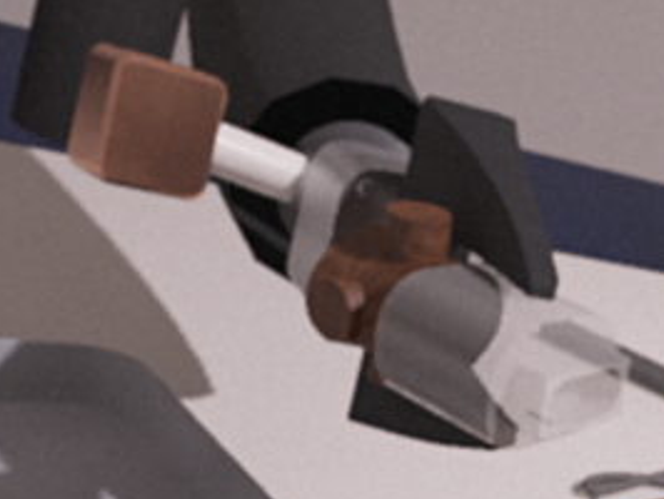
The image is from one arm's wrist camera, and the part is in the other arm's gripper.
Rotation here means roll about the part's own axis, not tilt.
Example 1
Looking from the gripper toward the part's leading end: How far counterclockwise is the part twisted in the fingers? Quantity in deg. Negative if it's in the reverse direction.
-9

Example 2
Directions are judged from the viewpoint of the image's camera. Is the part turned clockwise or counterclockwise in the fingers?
counterclockwise

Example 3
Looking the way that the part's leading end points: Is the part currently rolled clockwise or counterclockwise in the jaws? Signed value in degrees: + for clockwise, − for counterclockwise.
9
